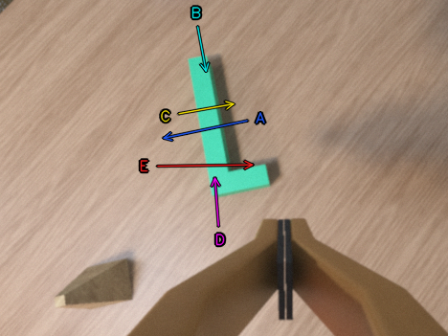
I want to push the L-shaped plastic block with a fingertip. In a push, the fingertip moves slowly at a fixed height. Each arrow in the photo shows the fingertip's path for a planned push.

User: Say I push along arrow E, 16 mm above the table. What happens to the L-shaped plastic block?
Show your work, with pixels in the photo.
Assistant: The push goes from (157, 166) to (252, 164).
In the photo, it goes mostly right.
The center of mass is at (219, 137).
The push's line passes below the center of mass.
Pushing right, below the center of mass, turns it counterclockwise.
Answer: It slides, and turns counterclockwise by about 35° (seen from above).
